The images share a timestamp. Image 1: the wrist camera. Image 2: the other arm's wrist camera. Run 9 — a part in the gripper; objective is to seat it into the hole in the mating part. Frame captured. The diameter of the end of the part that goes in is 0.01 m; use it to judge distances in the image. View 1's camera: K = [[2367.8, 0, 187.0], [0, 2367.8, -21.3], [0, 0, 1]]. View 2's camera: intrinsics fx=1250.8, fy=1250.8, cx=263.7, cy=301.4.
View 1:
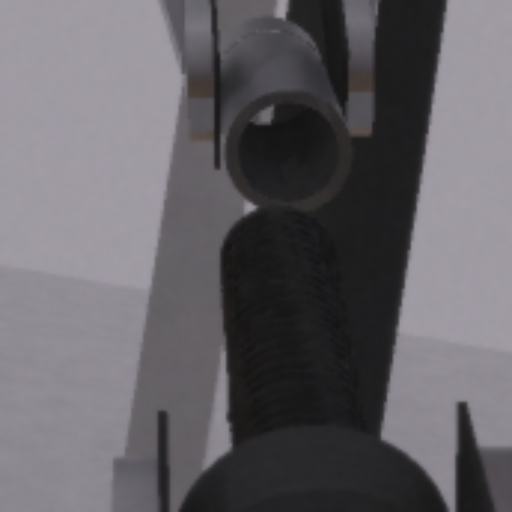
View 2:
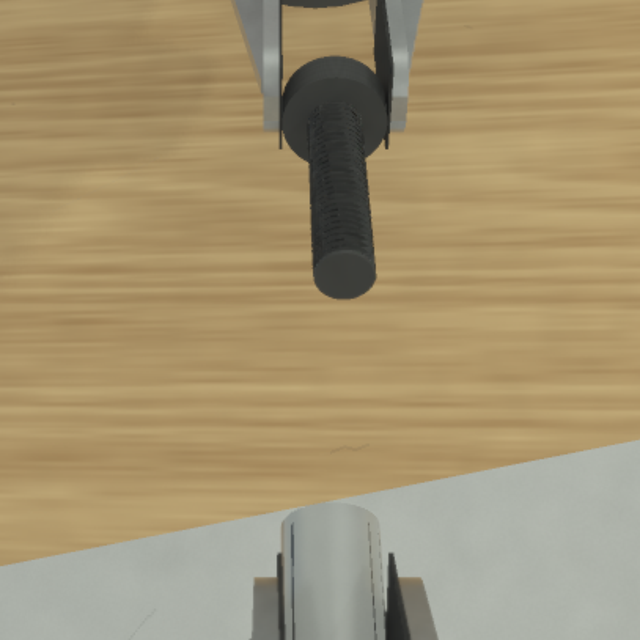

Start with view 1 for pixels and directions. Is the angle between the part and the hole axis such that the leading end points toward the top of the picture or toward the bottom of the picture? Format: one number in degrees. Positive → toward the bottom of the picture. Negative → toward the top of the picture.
-10
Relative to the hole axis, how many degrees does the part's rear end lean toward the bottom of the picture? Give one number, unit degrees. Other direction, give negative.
+10
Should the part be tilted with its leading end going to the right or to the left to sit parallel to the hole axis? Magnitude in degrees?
0°
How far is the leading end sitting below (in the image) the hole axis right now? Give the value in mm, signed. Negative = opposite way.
-2
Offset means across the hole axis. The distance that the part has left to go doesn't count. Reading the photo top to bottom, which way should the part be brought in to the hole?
Toward the bottom
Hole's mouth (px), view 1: (288, 152)
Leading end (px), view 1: (277, 255)
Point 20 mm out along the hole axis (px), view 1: (302, 204)
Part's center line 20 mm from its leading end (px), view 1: (291, 372)
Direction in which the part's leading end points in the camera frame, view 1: [-0.02, -0.34, 0.94]
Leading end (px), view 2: (344, 276)
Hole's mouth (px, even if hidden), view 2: (330, 528)
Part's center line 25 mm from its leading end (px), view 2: (338, 184)
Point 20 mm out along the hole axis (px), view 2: (325, 404)
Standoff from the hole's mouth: 43 mm
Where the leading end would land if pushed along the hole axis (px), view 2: (358, 521)
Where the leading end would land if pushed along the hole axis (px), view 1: (252, 136)
